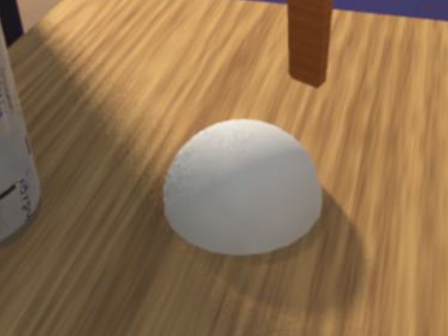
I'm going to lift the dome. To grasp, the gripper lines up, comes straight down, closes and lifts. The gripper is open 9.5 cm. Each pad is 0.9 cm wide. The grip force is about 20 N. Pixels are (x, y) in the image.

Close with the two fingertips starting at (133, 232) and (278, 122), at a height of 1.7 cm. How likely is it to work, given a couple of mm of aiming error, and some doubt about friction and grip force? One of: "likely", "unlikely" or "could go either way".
could go either way
